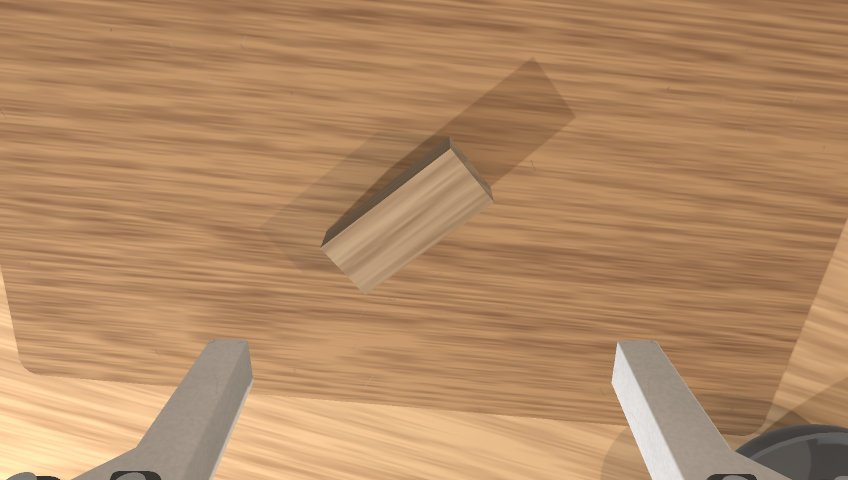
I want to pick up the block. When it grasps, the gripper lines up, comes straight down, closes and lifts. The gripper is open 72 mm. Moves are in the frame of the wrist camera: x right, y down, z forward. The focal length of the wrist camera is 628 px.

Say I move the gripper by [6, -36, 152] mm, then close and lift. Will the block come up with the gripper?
No.

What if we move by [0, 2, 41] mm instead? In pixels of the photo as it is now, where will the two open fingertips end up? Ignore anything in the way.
[293, 338] and [567, 339]

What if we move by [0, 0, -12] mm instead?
[233, 374] and [634, 375]
